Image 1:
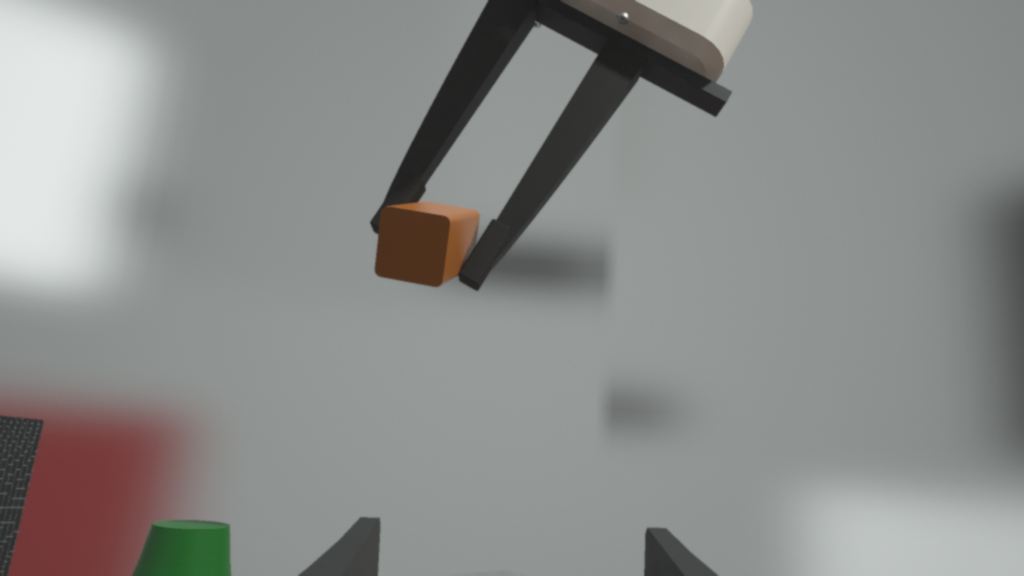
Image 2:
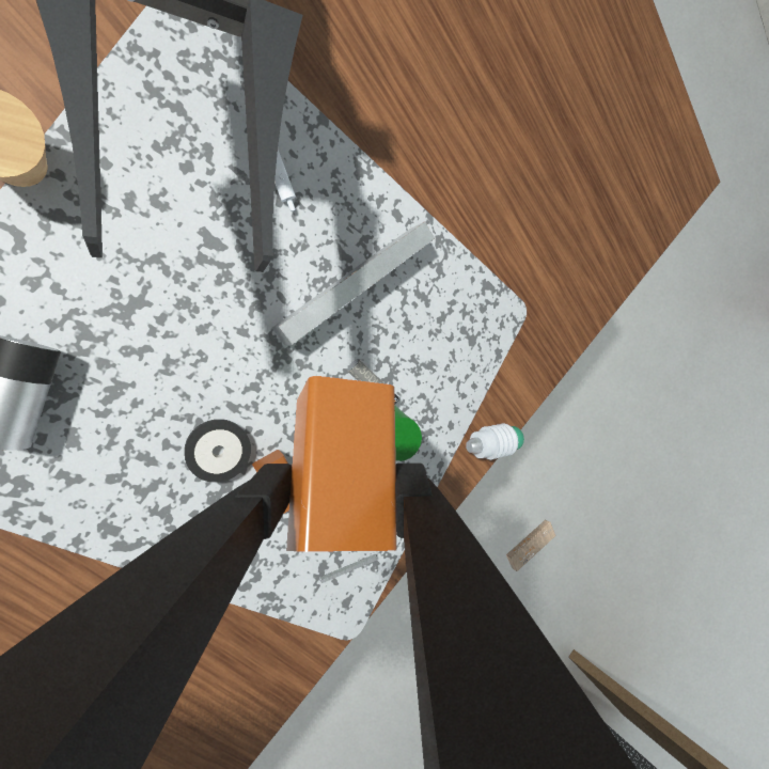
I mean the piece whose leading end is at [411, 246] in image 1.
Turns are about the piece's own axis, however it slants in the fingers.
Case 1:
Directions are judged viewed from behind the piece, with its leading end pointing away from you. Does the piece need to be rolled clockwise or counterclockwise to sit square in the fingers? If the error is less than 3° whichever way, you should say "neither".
Counterclockwise
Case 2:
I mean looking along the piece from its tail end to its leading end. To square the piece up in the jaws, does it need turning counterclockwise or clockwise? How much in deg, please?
Counterclockwise, 20°
